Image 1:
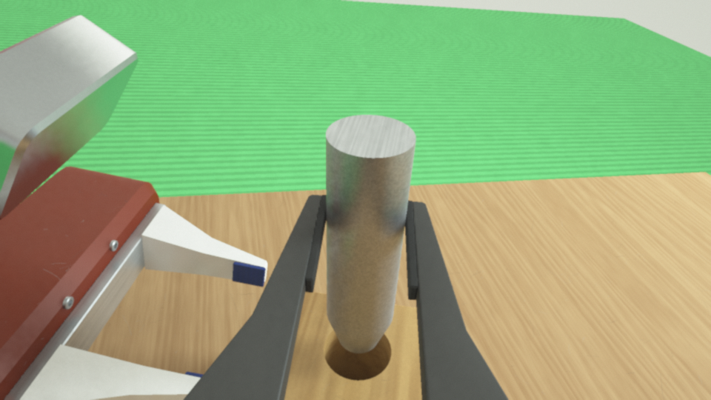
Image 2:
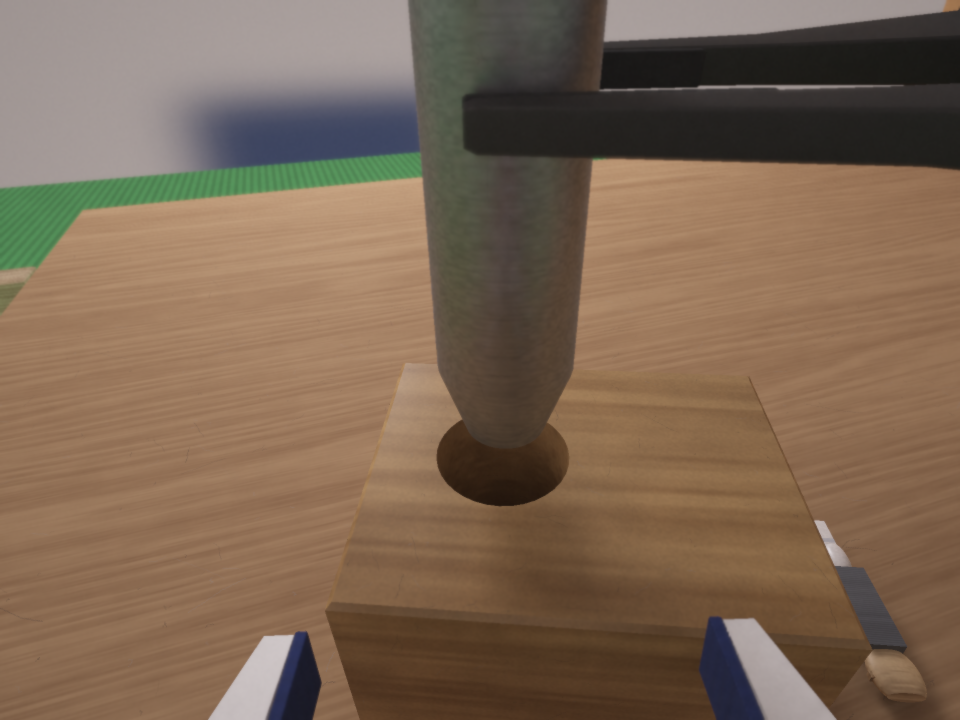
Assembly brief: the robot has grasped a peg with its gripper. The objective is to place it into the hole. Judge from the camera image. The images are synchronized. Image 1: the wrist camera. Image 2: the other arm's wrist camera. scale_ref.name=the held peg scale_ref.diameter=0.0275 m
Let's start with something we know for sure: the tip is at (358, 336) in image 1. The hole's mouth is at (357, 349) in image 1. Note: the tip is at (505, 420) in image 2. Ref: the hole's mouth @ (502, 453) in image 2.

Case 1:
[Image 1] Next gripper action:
It's lined up and straight, so slide it straight in.
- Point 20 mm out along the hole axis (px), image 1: (359, 320)
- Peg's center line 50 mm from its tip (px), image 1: (363, 251)
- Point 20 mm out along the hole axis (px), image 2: (503, 386)
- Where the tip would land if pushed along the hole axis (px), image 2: (504, 453)
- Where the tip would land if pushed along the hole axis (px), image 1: (357, 350)
